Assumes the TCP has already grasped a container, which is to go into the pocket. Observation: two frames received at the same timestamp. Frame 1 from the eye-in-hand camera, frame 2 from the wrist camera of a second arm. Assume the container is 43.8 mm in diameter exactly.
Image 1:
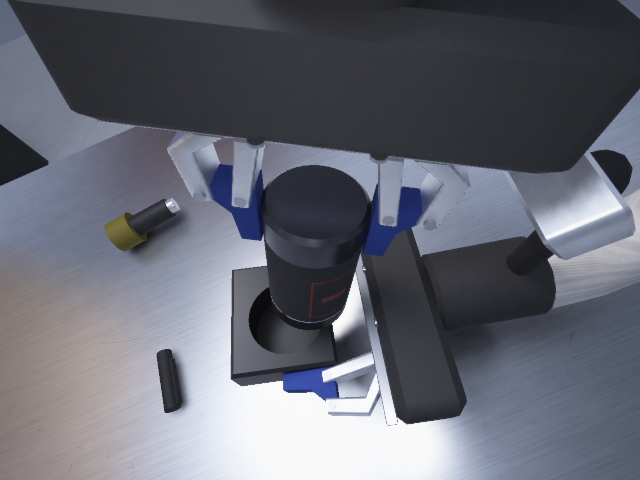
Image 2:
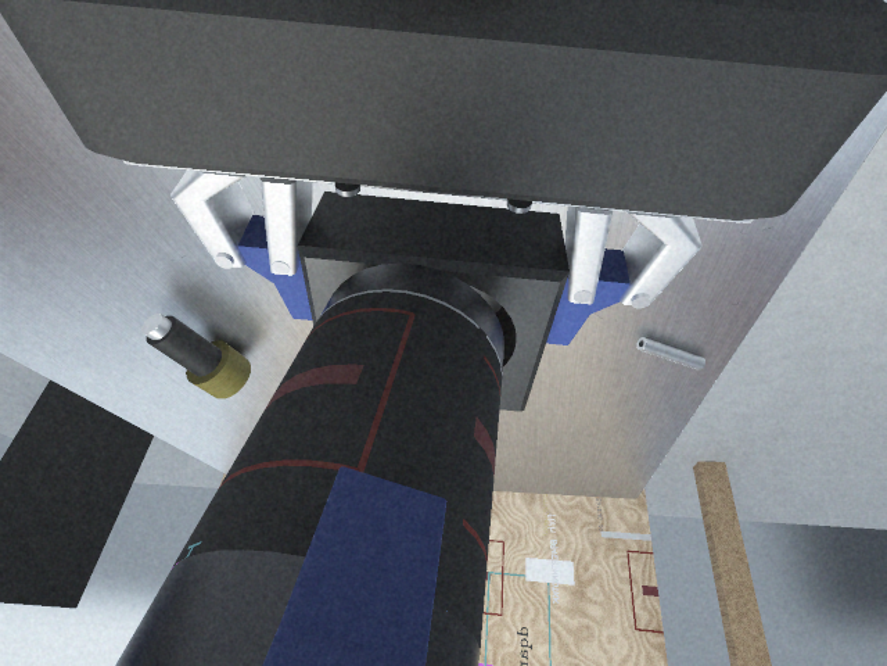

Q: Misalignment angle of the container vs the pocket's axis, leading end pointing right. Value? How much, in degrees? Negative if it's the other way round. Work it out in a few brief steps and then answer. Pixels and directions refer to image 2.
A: Leading end at [414, 336]
30 mm back along its center line: [384, 434]
If it were straight, that would be at [396, 445]
The difference has a component of 13.5 px left
At about 5.07 px/mm, that's 13.5 / 5.07 = 2.7 mm
Its rear end leans asin(2.7 / 30) = 5° that way, so its leading end points right
So: 5
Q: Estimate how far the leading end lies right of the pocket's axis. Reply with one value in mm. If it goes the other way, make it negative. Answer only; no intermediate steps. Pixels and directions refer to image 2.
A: -6.2
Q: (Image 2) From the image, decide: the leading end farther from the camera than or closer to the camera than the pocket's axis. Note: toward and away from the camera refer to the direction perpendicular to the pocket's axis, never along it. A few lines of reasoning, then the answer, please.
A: Image 2: leading end at [414, 336], pocket at [437, 339]
Image 1: leading end at [309, 295], pocket at [285, 315]
Let g be the gap along the axis, d the offset away from image 2's camera, and s the offset to the right in image 2
s ≈ -6.2 mm
In image 2 it looks -0.1 mm out along the axis: 0.73 g + 0.68 d + 0.02 s = -0.1
In image 1 it looks 16.4 mm across the axis (right is positive): -0.95 d - 0.31 s = 16.4
Solving: g = 14.2 mm, d = -15.2 mm
So: closer
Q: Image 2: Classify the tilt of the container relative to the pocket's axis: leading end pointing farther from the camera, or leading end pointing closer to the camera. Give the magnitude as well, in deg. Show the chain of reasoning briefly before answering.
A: If it were straight, the container would be seen about 47° from end-on
It's seen about 42° from end-on
Its rear end leans 47 - 42 = 5° closer to the camera, so its leading end points farther from the camera
So: 5° farther
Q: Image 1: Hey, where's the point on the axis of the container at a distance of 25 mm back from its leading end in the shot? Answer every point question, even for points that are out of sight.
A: [310, 272]
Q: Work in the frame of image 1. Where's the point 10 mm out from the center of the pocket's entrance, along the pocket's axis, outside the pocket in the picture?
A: [283, 310]
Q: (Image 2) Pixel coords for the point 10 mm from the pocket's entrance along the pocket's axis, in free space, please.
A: [434, 366]
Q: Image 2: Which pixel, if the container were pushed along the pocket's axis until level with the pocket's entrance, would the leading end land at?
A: [421, 297]
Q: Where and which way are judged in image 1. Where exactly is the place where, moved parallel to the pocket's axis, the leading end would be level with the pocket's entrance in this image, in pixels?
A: [310, 304]
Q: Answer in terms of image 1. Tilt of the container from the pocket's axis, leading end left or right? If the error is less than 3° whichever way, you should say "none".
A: left
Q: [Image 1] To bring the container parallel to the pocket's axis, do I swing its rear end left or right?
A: left
